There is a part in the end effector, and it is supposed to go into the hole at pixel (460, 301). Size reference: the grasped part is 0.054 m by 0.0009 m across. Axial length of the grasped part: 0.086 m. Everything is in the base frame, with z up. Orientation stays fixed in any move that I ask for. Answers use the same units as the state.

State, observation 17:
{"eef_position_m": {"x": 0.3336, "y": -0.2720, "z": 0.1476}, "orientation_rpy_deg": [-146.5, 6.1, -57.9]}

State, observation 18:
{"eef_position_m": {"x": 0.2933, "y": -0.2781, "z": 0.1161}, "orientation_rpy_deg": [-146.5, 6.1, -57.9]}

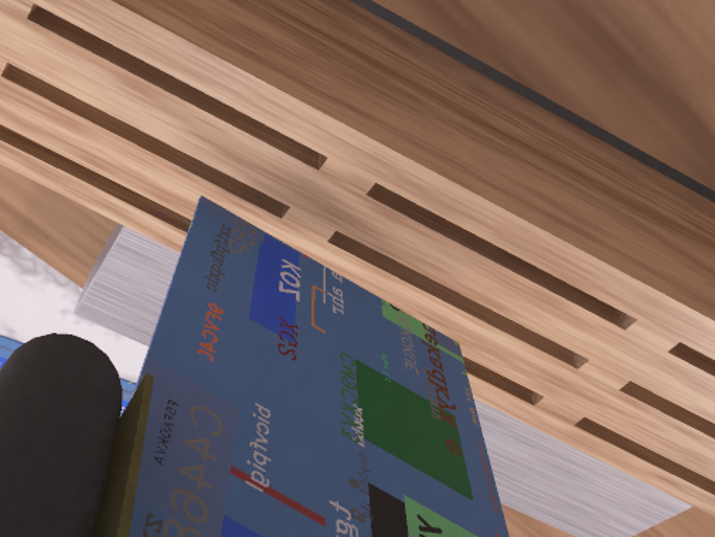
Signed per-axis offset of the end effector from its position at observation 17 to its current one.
{"x": -0.0403, "y": -0.0061, "z": -0.0315}
